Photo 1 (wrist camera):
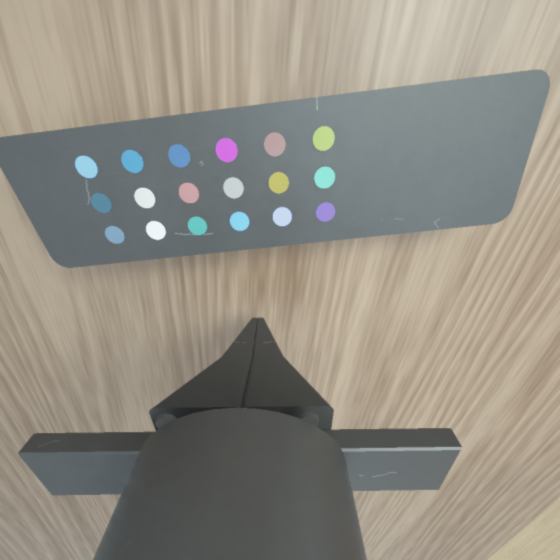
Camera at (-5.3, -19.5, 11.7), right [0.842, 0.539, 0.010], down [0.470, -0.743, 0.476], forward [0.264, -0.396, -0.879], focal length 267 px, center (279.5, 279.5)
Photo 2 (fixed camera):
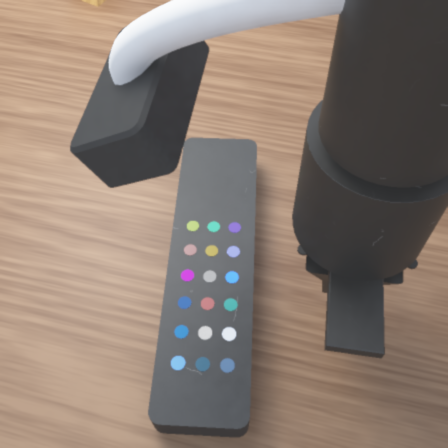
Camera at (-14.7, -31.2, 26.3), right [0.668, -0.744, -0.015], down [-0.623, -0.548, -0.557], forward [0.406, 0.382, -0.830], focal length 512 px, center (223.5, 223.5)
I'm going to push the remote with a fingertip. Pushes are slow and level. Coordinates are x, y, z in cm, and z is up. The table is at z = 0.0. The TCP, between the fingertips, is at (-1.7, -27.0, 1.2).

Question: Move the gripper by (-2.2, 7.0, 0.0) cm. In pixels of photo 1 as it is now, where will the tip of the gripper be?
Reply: (302, 172)

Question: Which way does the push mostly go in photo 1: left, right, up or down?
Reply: up

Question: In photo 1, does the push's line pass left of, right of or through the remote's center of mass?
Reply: Right of it

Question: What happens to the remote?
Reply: It slides, and turns counterclockwise by about 15° (seen from above).
